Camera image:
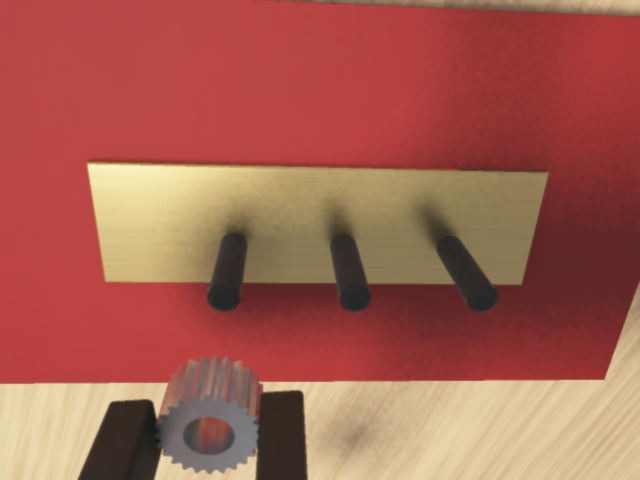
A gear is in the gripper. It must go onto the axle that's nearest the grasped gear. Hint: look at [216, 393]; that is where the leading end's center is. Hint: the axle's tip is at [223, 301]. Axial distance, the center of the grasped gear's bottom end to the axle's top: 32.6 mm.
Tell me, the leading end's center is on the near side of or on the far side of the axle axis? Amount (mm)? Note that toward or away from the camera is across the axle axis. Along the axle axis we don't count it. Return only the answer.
Far side, 11 mm
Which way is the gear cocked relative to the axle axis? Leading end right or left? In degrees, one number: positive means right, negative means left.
0
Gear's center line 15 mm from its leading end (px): [209, 432]
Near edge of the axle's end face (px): [224, 292]
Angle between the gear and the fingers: 0°
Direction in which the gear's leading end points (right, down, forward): [-0.06, -0.44, 0.90]
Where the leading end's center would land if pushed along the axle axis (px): [226, 330]
